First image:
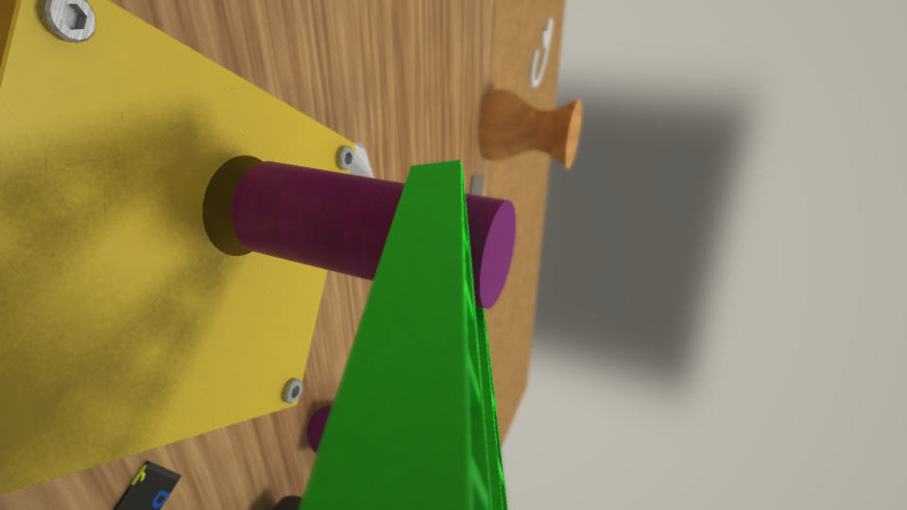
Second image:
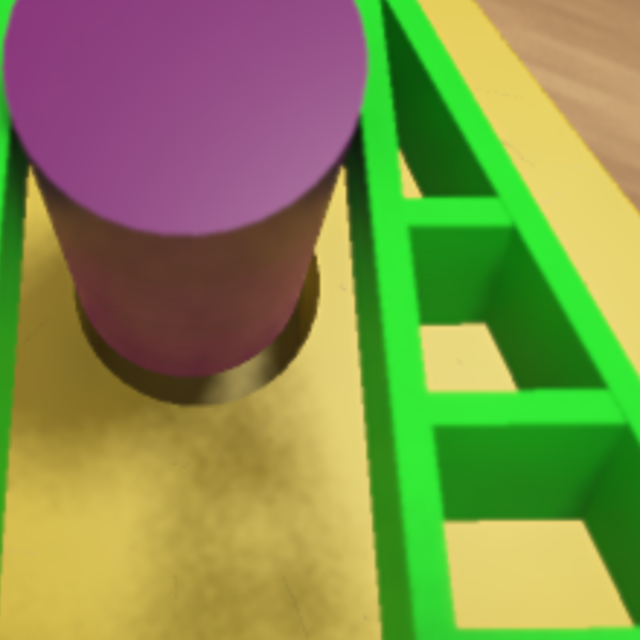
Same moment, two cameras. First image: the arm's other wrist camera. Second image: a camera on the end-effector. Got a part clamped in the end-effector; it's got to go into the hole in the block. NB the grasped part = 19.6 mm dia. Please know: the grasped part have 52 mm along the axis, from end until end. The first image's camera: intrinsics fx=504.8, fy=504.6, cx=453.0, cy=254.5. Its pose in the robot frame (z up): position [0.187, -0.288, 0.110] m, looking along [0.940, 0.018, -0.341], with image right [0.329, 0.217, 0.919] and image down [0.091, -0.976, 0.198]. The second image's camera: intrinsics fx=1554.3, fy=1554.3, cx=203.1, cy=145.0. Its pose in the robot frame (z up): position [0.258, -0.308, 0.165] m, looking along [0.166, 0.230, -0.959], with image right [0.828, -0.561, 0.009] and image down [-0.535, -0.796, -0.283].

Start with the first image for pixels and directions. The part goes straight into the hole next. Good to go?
Yes. It's lined up and straight, so guide it straight in.
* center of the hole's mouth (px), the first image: [244, 206]
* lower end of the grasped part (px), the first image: [267, 207]
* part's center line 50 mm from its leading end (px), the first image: [488, 252]
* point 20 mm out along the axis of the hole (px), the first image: [320, 222]
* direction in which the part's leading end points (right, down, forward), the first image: [-0.92, -0.19, 0.34]
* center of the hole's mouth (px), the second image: [196, 282]
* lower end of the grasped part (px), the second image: [189, 262]
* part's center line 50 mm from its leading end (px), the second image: [185, 69]
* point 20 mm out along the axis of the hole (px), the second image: [198, 231]
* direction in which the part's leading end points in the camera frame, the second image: [0.00, 0.28, 0.96]
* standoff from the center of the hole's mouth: 6 mm
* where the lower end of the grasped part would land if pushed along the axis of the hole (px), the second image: [189, 277]
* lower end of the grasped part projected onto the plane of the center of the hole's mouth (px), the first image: [244, 202]
